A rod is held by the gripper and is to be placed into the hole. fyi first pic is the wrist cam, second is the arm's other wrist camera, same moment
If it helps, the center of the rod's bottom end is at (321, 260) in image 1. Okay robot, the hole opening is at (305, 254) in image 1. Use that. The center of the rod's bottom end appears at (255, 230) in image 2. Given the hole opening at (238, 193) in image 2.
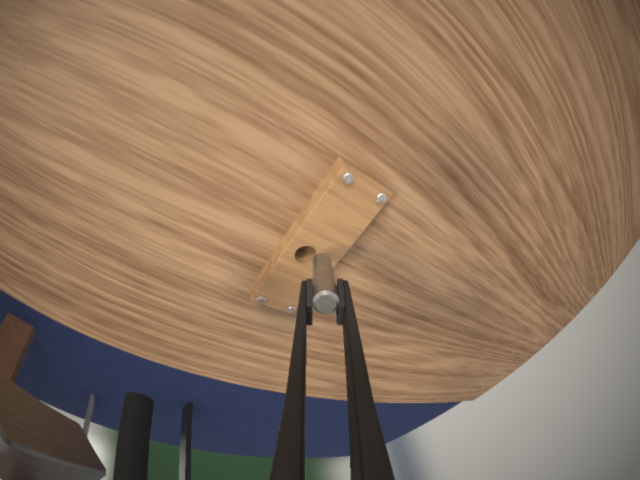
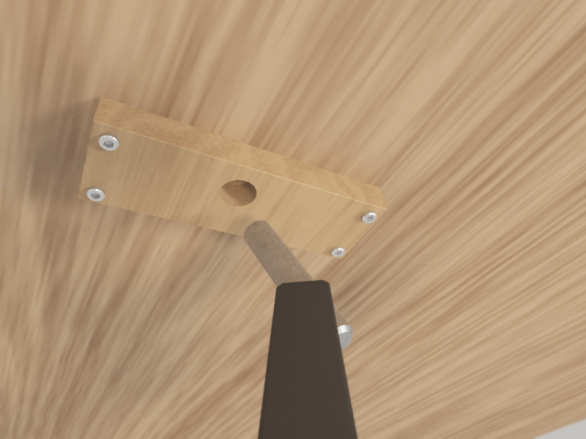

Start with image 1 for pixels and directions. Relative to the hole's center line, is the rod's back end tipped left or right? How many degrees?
4° left
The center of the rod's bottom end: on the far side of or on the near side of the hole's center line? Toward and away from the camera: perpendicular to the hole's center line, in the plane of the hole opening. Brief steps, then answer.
Image 1: tip at (321, 260), hole at (305, 254)
Image 2: tip at (255, 230), hole at (238, 193)
Let g be the gap along the axis, d the offset away from image 1's camera, and s the offset to the right in image 1
s ≈ 8.1 mm
In image 1 it looks 5.2 mm out along the axis: 0.64 g + 0.77 d - 0.03 s = 5.2
In image 2 it looks 5.6 mm across the axis (right is positive): -0.94 d + 0.35 s = 5.6
Solving: g = 12.0 mm, d = -2.9 mm
Answer: near side
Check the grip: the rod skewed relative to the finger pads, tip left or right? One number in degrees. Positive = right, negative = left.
0
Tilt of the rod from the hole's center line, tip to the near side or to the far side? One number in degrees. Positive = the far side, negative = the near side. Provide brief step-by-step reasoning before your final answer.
If it were straight, the rod would be seen about 41° from end-on
It's seen about 18° from end-on
Its back end leans 41 - 18 = 23° to the near side, so its tip points to the far side
Answer: +23
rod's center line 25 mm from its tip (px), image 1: (323, 277)
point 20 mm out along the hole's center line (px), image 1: (310, 277)
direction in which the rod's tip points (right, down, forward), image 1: [-0.01, -0.21, 0.98]
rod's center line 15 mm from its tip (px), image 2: (274, 255)
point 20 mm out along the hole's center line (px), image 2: (239, 236)
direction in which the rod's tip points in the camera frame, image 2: [-0.47, -0.53, 0.71]
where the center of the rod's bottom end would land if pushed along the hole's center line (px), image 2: (254, 205)
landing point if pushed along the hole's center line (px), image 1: (318, 247)
